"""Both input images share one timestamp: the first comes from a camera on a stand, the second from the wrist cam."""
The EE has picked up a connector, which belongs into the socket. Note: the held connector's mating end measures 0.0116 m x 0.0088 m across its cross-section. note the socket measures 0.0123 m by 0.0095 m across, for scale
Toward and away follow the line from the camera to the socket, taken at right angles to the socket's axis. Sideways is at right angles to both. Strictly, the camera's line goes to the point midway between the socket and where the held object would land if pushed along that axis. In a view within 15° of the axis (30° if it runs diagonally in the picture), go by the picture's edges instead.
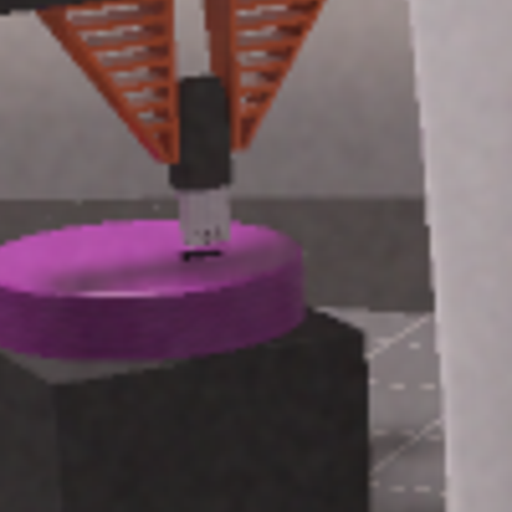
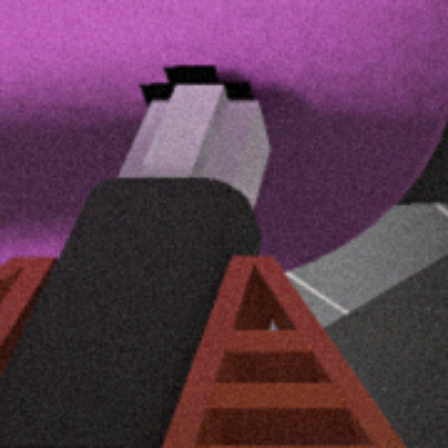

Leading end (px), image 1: [206, 241]
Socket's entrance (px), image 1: [201, 254]
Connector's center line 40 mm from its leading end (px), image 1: [194, 93]
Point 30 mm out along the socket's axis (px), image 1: [195, 142]
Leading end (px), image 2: [213, 124]
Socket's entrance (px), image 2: [202, 109]
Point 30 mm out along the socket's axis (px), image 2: [135, 312]
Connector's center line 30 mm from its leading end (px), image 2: [135, 338]
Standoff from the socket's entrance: 3.1 mm
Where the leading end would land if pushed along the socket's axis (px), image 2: [218, 107]
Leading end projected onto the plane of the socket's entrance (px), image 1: [207, 253]
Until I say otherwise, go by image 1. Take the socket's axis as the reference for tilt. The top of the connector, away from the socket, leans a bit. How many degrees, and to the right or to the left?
2° to the left
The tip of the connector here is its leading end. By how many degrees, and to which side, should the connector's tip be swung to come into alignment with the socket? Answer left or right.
2 degrees, left
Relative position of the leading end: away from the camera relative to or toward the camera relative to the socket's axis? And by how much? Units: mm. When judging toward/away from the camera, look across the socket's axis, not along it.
Away, 1.0 mm
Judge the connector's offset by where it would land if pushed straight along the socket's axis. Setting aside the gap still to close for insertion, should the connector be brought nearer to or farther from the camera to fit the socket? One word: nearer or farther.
nearer
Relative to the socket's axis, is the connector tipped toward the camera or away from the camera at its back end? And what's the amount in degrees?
Toward, 1°
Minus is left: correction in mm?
-1.6 mm
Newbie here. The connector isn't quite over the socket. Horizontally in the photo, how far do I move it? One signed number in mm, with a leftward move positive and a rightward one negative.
+1.6 mm
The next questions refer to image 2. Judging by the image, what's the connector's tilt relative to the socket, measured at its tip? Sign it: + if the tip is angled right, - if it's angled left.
2°
